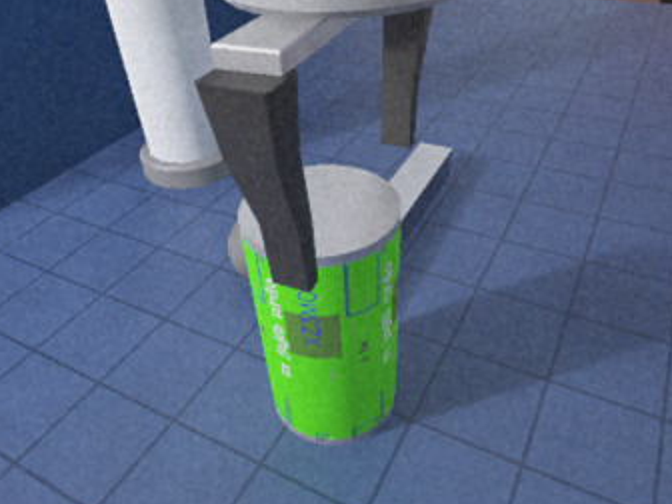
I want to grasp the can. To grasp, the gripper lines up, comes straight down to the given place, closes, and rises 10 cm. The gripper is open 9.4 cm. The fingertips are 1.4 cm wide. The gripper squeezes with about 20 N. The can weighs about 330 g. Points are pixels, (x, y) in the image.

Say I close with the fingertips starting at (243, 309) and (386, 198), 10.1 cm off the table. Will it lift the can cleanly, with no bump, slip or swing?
Yes
